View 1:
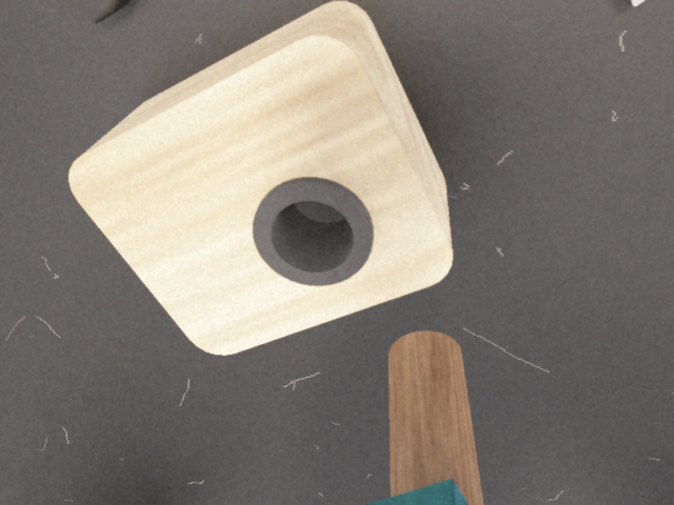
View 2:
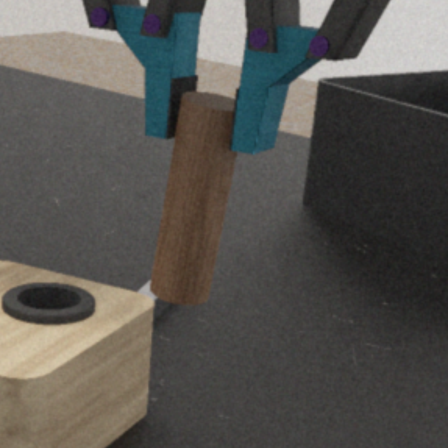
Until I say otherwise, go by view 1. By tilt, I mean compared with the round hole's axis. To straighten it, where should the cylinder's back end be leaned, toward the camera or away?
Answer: It should be leaned toward the camera.

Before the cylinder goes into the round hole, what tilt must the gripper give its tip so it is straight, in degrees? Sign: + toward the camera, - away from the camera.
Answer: -5°

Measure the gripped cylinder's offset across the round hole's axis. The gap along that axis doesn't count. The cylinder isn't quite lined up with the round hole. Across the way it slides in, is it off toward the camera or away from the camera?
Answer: away

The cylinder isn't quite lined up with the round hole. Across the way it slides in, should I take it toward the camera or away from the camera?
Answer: toward

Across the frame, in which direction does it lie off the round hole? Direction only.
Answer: right

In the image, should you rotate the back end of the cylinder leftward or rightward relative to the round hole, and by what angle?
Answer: Leftward, 3°

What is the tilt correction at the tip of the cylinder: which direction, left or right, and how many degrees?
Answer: Right, 3°
